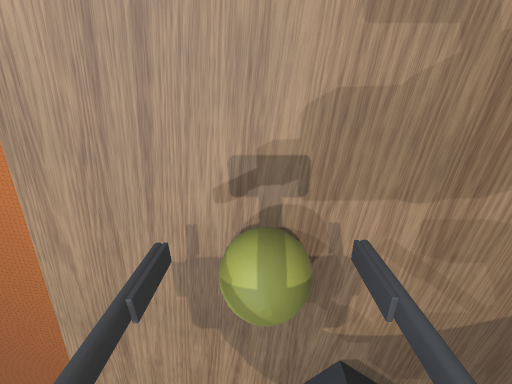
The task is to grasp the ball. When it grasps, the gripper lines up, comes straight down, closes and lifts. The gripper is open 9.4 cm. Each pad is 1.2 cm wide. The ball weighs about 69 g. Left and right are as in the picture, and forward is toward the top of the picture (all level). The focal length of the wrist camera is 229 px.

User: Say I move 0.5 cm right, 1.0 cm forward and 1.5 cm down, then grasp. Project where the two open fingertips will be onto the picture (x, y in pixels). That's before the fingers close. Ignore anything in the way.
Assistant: (186, 220) and (353, 217)

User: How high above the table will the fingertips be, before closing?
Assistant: 3.6 cm

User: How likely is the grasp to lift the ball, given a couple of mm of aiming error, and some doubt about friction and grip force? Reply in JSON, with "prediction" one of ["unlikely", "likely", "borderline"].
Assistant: {"prediction": "unlikely"}

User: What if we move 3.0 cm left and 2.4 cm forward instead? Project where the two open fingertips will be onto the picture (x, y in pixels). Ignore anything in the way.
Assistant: (101, 211) and (296, 207)

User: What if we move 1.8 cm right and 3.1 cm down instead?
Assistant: (214, 222) and (361, 219)

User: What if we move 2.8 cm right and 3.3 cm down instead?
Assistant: (230, 220) and (376, 218)

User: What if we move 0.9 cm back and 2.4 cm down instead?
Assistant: (186, 239) and (335, 237)
